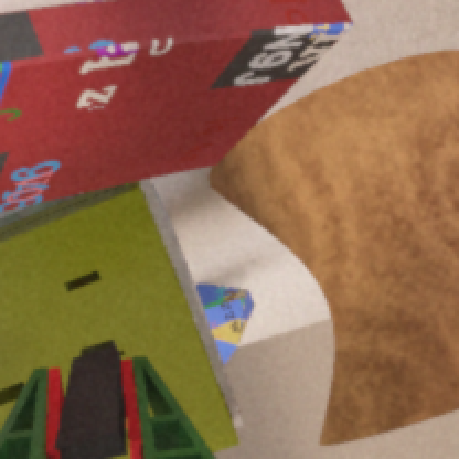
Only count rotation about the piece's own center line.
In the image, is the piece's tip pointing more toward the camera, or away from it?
Away
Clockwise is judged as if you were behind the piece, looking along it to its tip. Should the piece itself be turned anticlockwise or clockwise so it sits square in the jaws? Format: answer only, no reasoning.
Clockwise
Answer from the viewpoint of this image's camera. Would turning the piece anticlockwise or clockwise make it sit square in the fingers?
Clockwise
